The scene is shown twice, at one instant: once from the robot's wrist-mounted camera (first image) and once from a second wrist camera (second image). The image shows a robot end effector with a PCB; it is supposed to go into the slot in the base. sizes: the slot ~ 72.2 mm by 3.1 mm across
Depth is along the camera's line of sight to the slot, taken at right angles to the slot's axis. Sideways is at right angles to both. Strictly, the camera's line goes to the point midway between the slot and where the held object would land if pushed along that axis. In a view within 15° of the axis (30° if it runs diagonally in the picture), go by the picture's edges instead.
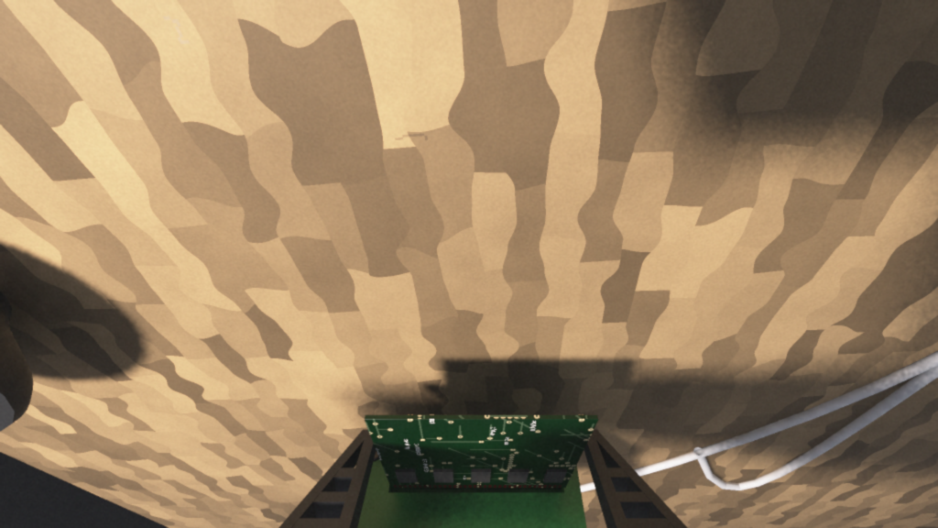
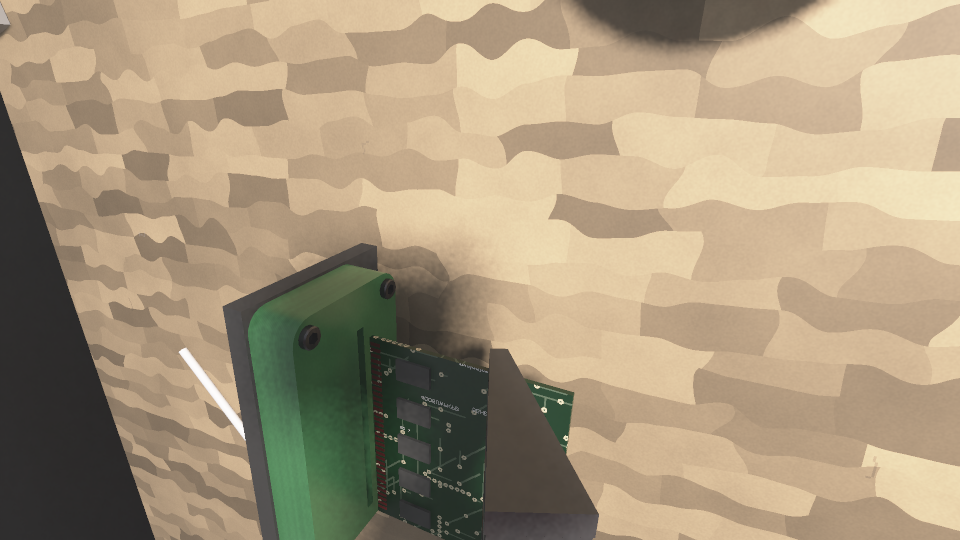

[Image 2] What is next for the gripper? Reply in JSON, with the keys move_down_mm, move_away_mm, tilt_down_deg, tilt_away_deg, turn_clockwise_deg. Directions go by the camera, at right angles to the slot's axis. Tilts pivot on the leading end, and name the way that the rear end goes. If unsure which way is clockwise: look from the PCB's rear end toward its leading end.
{"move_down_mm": -0.5, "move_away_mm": -0.4, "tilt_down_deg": 0, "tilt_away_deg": 0, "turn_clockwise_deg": 0}
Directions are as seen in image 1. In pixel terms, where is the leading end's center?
[478, 485]
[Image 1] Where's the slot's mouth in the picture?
[476, 488]
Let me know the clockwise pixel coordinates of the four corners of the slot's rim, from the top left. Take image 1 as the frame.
[389, 484], [563, 484], [564, 492], [388, 492]
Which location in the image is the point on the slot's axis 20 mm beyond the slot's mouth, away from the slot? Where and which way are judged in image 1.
[477, 471]
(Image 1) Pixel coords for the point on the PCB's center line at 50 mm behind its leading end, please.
[480, 435]
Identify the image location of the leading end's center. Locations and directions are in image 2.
[375, 429]
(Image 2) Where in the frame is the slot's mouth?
[365, 424]
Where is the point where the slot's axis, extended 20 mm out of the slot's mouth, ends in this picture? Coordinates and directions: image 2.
[417, 443]
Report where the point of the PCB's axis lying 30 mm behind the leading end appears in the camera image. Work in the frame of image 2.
[455, 458]
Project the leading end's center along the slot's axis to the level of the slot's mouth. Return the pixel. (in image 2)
[365, 425]
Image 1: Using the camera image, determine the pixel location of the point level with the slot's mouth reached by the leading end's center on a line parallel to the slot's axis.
[478, 488]
